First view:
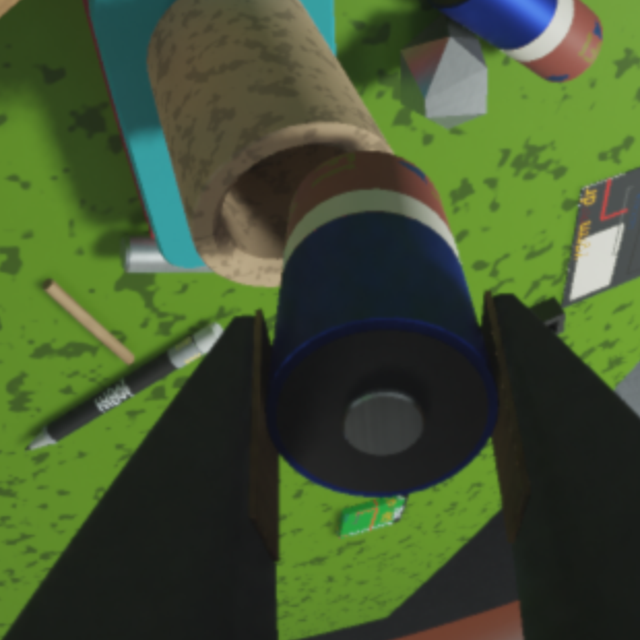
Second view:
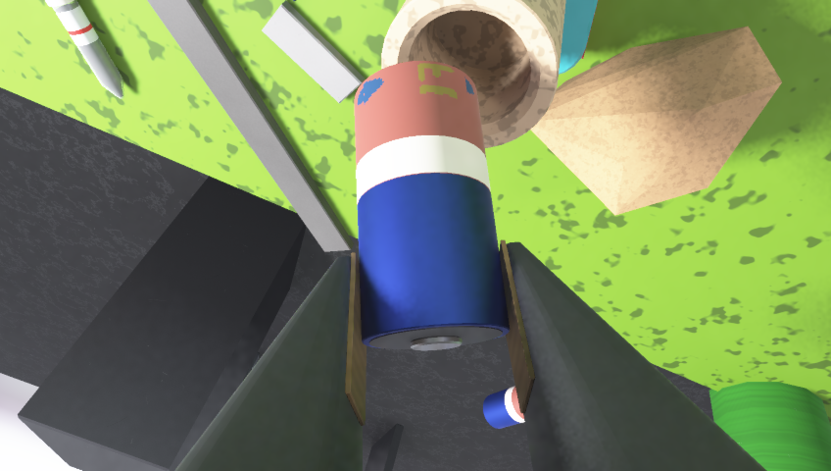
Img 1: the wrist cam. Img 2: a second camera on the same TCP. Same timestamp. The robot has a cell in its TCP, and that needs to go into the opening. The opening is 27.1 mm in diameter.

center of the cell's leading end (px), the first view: [366, 222]
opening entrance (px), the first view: [300, 213]
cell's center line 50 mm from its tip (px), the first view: [383, 418]
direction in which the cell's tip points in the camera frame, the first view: [-0.02, -0.50, 0.87]
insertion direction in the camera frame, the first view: [-0.34, -0.73, 0.59]
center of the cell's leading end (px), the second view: [415, 101]
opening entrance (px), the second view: [466, 77]
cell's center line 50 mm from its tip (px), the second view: [435, 339]
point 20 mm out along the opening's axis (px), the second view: [447, 131]
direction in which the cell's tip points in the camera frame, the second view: [-0.07, -0.93, 0.35]
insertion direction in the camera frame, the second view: [0.24, -0.72, 0.65]
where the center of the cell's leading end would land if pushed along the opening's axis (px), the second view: [424, 81]
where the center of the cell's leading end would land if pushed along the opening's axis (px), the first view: [350, 191]
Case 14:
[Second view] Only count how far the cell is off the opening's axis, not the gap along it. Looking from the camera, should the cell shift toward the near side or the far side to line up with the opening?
Near side
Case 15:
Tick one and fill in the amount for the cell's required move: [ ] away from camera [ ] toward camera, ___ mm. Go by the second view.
Toward camera, 4.9 mm
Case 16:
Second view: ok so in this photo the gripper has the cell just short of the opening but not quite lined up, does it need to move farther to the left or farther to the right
farther to the right
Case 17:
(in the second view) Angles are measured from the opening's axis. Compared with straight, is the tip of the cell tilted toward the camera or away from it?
The tip is tilted 16° toward the camera.
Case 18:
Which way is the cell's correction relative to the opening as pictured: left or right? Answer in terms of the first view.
Left
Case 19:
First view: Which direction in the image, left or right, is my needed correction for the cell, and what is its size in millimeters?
Left, 9.6 mm
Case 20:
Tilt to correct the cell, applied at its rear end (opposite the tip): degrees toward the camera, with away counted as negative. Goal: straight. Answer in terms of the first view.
-26°
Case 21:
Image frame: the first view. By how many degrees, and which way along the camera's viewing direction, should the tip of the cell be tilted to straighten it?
26° toward the camera
